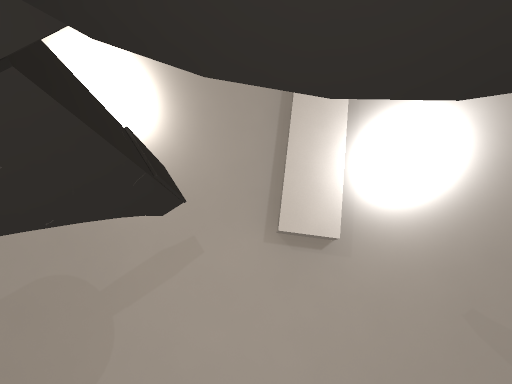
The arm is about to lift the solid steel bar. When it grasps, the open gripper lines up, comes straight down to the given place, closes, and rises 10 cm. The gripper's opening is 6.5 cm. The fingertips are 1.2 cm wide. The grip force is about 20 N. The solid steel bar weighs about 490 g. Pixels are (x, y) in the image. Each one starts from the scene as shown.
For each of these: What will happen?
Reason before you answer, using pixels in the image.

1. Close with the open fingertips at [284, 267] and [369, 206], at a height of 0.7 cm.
Way in: clear.
The fingers overlap it by 0.7 cm from their tips.
They meet a corner or a slope.
That's too steep for friction to hold.
Answer: It slips out as the fingers close.

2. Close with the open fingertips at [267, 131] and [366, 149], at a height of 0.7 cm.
Way in: clear.
The fingers overlap it by 0.7 cm from their tips.
Width at the pads: 3.6 cm
Once gripped, the pads press on it head-on.
Weight: about 490 g
Center of mass: [315, 140], 0.0 cm horizontally from the middle of where it's gripped
The pads can hold that.
Answer: It's held firmly, and lifts cleanly.

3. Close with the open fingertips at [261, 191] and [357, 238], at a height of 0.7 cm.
Way in: clear.
The fingers overlap it by 0.7 cm from their tips.
Width at the pads: 4.1 cm
Once gripped, the pads press on it about 20° from head-on.
Weight: about 490 g
Center of mass: [315, 140], 5.0 cm horizontally from the middle of where it's gripped
That's more twist than the pads can resist.
Answer: It swings in the fingers, since they grip too far from its center of mass.
